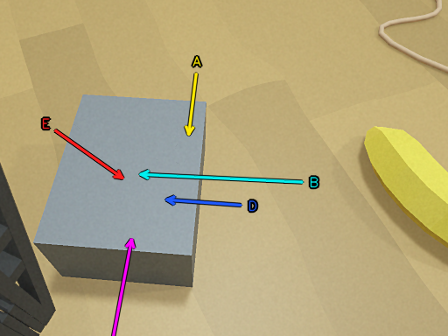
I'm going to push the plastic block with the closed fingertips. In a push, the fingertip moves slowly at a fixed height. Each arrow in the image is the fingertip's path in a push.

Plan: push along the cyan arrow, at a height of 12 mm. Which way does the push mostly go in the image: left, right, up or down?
left

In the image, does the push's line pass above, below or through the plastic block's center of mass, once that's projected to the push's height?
Above it

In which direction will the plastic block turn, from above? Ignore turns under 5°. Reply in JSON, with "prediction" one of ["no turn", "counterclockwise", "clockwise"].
{"prediction": "counterclockwise"}
